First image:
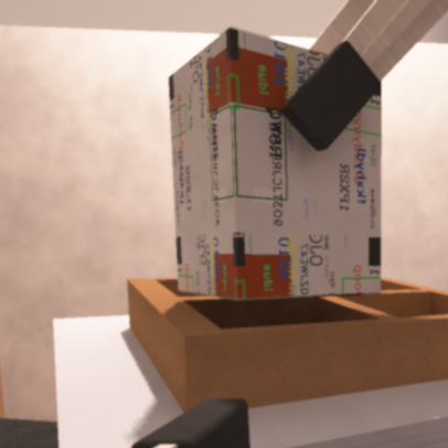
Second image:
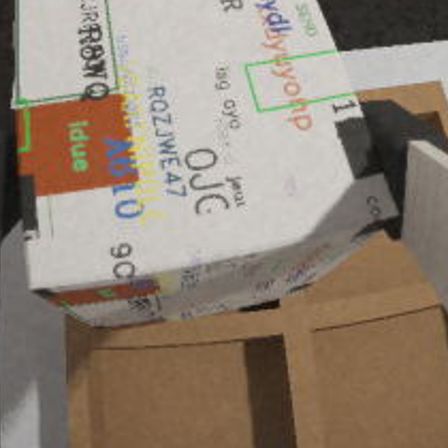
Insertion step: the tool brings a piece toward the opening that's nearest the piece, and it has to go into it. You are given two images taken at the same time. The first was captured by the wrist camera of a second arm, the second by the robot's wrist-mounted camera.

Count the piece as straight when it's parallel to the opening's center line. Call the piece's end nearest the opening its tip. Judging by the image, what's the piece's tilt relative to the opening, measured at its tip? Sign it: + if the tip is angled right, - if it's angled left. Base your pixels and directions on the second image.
-5°
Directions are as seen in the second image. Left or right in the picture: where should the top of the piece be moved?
Left
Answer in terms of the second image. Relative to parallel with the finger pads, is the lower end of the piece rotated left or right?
left
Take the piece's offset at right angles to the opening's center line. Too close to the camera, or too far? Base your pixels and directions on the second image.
Too close.
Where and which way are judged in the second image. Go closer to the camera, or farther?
Farther.
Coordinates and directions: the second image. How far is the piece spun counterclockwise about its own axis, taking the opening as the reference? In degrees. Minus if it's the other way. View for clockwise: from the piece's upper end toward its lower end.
7
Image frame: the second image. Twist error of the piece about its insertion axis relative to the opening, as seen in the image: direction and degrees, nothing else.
counterclockwise 7°
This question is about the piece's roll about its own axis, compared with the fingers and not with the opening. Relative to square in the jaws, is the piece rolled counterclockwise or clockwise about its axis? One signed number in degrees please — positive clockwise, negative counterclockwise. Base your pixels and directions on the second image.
-12
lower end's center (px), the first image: [277, 292]
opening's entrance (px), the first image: [277, 309]
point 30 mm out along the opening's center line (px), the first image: [278, 233]
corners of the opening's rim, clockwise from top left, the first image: [182, 300], [315, 295], [381, 318], [221, 329]
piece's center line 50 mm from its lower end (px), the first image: [274, 165]
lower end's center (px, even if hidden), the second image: [182, 224]
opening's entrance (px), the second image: [174, 226]
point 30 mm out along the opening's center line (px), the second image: [164, 198]
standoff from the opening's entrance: 6.2 mm
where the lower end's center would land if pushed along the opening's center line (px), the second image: [184, 229]
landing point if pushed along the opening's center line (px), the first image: [277, 307]
